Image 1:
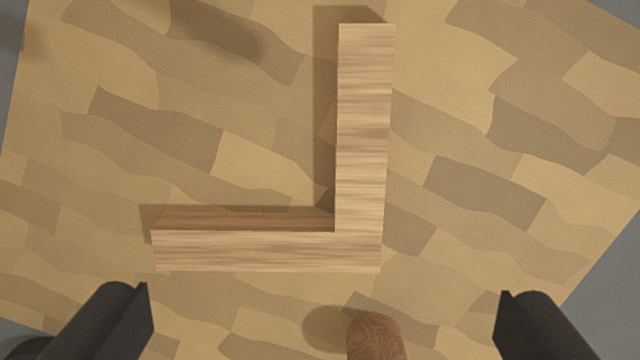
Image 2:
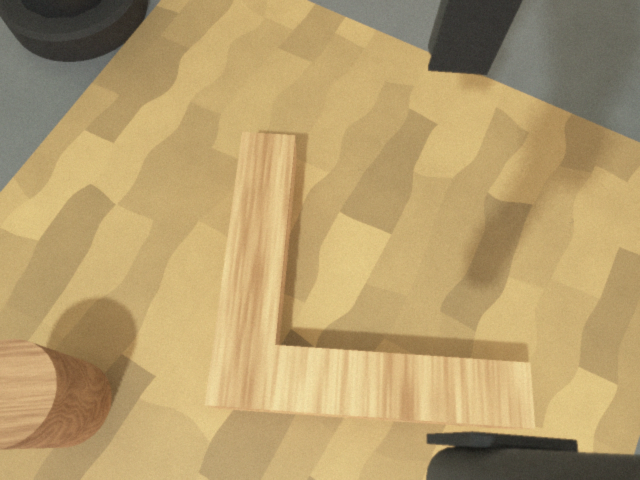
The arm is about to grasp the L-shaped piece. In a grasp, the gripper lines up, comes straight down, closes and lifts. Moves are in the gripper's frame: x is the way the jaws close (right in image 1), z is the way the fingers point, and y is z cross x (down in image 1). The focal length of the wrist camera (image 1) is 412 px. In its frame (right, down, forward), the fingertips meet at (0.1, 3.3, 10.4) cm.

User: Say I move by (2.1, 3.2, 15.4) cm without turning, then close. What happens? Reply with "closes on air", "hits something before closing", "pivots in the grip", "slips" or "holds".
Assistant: holds

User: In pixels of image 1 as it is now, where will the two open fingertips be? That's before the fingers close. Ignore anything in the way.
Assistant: (290, 192) and (428, 195)
